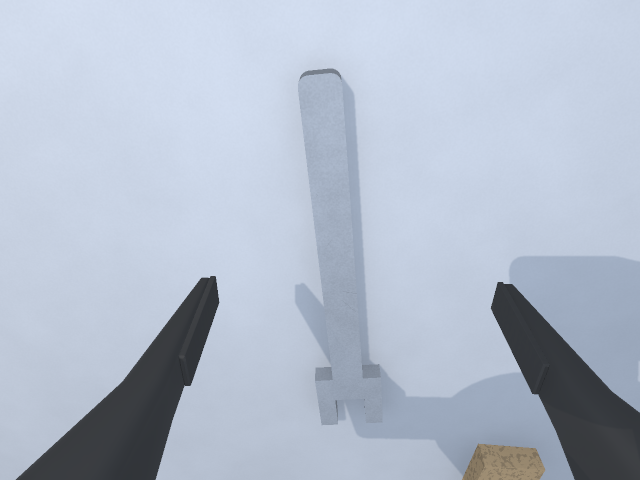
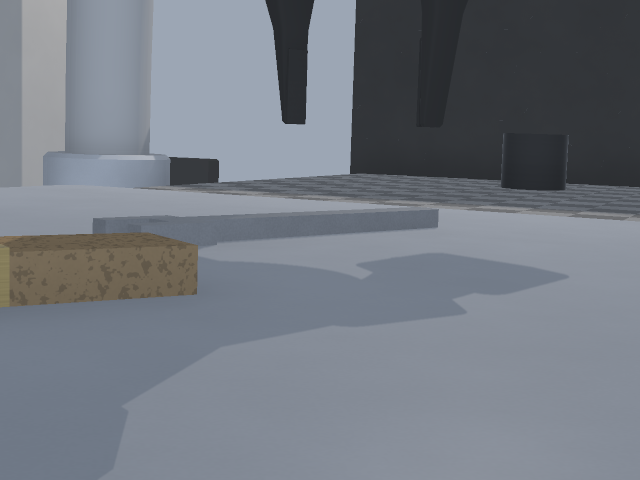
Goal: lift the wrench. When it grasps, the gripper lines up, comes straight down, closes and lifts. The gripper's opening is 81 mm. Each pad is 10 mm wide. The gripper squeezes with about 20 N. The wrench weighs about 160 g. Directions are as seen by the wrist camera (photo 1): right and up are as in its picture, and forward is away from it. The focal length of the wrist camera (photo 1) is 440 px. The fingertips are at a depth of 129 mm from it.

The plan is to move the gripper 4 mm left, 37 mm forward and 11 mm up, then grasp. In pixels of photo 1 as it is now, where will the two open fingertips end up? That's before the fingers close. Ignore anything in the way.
(229, 248) and (442, 252)

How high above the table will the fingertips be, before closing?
5 mm

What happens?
It's held firmly, and lifts cleanly.
